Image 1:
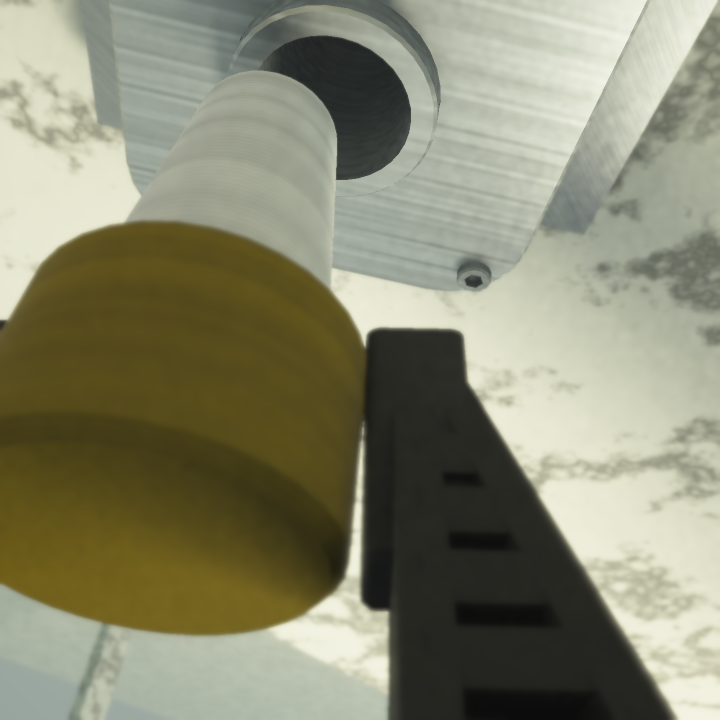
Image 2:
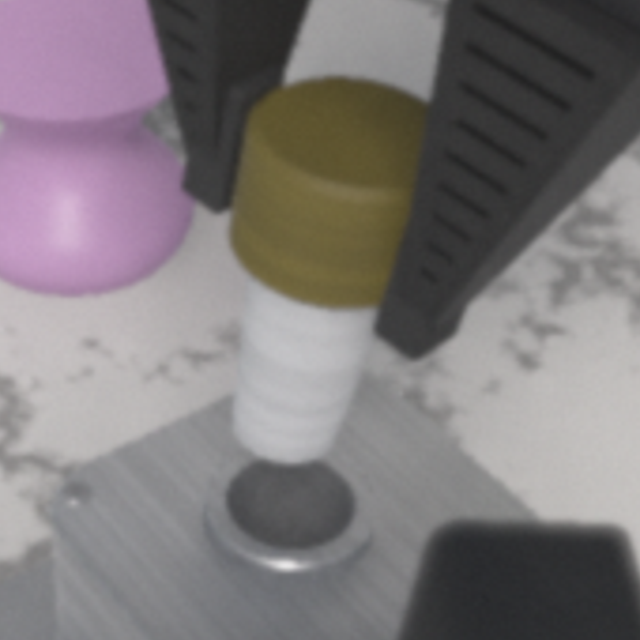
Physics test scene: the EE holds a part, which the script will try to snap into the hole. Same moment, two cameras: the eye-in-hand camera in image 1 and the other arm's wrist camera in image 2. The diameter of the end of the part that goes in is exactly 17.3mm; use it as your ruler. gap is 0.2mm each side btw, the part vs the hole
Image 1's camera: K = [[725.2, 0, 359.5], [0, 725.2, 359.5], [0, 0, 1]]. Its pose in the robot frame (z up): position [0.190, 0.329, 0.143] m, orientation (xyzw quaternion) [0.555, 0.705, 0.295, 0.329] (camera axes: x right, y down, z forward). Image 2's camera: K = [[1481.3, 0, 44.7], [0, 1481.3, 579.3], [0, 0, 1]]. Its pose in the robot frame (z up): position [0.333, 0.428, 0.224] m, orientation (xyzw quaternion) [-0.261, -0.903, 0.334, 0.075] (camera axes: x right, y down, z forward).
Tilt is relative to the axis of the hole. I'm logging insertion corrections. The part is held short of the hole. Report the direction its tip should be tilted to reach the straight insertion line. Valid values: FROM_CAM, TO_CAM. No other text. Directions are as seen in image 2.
FROM_CAM
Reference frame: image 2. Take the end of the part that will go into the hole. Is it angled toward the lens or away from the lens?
Toward the lens
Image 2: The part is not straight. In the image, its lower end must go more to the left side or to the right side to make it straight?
right
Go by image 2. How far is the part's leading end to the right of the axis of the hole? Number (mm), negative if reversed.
-2.1
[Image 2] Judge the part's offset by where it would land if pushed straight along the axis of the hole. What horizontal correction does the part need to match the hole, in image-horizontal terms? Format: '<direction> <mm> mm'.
right 2.1 mm
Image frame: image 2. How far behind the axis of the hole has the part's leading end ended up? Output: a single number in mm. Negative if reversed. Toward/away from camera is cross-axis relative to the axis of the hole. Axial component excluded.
5.1
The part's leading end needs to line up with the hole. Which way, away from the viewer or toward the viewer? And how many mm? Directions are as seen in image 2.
5.1 mm toward
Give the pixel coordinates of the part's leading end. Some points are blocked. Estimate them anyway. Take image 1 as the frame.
(267, 138)
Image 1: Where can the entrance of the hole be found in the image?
(330, 114)
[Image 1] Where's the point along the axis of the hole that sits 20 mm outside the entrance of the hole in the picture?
(295, 238)
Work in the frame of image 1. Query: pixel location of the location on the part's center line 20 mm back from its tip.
(226, 269)
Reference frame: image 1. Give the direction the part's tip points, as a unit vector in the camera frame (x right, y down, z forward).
[0.08, -0.73, 0.67]
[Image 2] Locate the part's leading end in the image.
(284, 425)
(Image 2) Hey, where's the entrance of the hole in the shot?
(290, 501)
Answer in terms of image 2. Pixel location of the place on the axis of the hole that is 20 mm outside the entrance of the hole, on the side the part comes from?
(304, 393)
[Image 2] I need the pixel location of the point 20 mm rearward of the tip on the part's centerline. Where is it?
(313, 308)
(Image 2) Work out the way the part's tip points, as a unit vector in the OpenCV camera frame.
[-0.06, 0.65, 0.76]
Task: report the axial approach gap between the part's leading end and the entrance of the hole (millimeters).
9.1
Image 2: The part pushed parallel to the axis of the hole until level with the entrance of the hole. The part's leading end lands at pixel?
(278, 473)
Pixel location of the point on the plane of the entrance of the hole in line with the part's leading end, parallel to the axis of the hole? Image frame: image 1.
(285, 88)
